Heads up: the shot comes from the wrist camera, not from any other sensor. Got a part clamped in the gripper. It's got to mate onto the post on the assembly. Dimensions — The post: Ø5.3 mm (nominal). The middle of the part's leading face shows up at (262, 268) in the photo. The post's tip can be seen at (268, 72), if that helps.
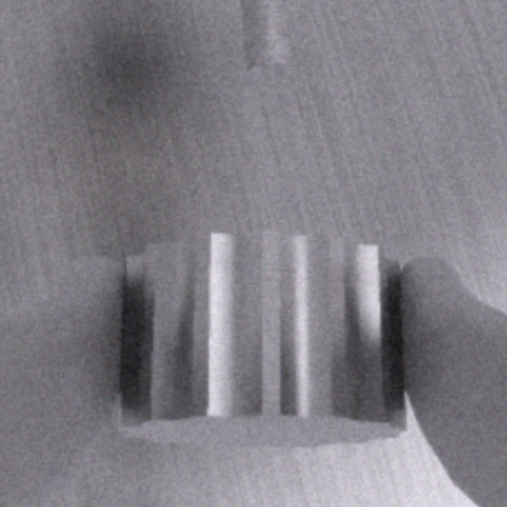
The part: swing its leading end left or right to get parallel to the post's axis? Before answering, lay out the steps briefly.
Leading end at (262, 268)
10 mm back along its center line: (262, 357)
If it were straight, that would be at (269, 356)
The difference has a component of 7.3 px left
At about 9.08 px/mm, that's 7.3 / 9.08 = 0.8 mm
Its tail end leans asin(0.8 / 10) = 5° that way, so its leading end points right
=> left
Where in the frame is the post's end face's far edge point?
(269, 81)
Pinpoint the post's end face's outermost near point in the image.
(267, 63)
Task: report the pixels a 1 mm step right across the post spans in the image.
8.4
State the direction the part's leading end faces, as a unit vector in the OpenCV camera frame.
[0.00, -0.94, 0.34]
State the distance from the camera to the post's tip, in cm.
13.7 cm
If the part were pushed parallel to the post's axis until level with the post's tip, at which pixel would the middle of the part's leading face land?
(246, 77)
